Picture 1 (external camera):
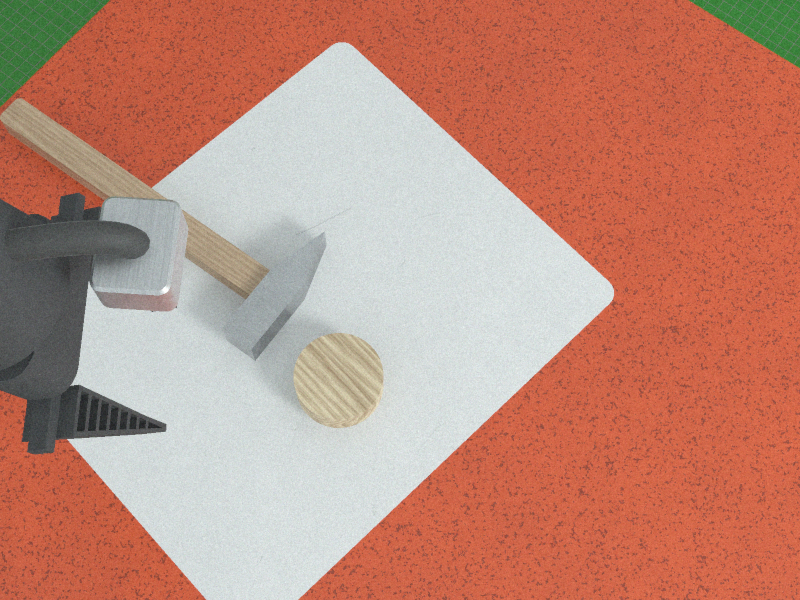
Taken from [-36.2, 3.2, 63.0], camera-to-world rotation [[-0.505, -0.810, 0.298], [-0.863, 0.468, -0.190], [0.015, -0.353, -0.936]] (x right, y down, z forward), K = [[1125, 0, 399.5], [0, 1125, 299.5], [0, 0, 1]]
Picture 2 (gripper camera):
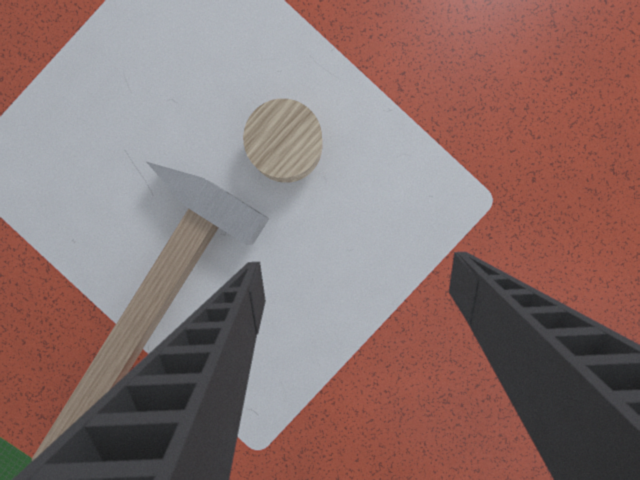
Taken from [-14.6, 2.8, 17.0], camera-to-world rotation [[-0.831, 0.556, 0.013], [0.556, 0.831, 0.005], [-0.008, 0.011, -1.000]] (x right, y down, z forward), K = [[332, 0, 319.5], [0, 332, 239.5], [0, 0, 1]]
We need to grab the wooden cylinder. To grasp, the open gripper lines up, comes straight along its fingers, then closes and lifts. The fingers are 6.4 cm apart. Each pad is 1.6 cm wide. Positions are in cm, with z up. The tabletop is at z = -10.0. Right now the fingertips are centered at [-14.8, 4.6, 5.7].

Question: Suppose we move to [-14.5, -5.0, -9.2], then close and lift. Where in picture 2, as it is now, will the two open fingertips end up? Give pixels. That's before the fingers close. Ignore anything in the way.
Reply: [225, 158] and [306, 153]

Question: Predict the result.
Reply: A finger hits the wooden cylinder on the way in.

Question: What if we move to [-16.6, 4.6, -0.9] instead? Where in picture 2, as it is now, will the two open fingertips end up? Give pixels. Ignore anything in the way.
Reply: [311, 247] and [430, 241]

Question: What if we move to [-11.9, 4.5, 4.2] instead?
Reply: [206, 317] and [370, 309]

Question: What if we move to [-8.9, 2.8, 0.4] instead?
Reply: [164, 302] and [291, 296]
